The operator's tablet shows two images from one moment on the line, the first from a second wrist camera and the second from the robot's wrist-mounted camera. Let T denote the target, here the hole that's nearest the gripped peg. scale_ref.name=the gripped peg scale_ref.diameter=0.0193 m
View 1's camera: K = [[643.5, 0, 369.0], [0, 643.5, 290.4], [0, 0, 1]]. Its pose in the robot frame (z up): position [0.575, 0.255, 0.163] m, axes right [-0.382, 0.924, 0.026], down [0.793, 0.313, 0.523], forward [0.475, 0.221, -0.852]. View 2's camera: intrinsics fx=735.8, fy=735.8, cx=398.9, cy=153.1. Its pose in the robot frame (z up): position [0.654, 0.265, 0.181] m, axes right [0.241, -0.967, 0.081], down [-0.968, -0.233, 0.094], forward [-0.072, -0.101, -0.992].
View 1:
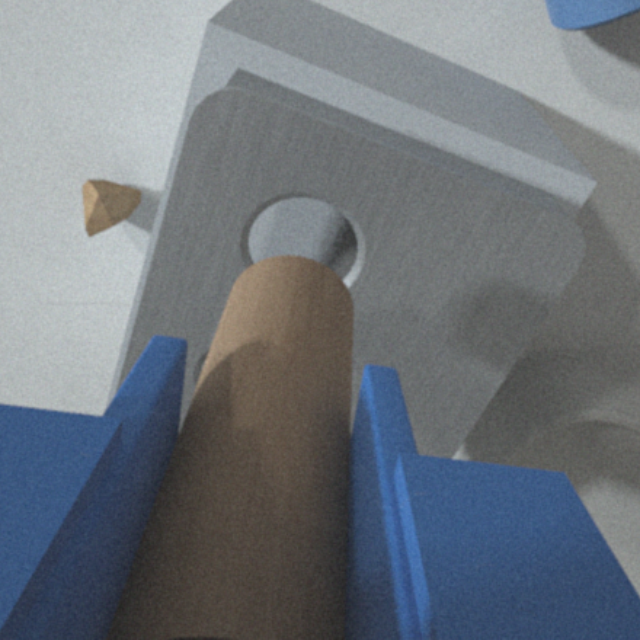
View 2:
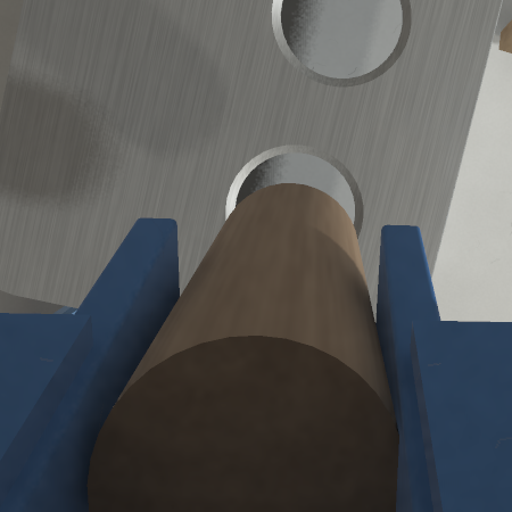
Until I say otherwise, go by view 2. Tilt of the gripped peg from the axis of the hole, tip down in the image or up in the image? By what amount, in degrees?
1.4° up
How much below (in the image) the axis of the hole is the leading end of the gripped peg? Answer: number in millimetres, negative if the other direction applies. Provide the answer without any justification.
1.4
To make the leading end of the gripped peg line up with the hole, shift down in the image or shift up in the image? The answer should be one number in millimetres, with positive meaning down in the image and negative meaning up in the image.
-1.4
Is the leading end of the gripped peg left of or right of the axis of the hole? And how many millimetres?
0.5 mm right
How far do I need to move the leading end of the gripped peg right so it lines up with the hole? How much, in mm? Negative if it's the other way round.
-0.5
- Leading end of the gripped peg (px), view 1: x=291, y=310
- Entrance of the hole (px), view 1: x=303, y=250
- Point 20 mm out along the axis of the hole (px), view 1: x=295, y=309
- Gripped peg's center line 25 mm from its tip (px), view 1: x=270, y=420
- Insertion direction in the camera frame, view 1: [-0.03, -0.52, 0.85]
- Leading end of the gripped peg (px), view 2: x=289, y=251
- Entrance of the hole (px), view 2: x=295, y=212
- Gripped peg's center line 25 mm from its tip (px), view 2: x=279, y=310
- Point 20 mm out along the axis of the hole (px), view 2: x=286, y=237
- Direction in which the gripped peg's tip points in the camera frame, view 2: [-0.11, -0.12, 0.99]
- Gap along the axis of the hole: 22.7 mm
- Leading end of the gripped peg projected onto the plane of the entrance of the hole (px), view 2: x=298, y=221
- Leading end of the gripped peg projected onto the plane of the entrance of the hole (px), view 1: x=301, y=243
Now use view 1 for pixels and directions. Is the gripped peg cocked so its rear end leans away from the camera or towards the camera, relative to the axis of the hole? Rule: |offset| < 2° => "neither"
neither
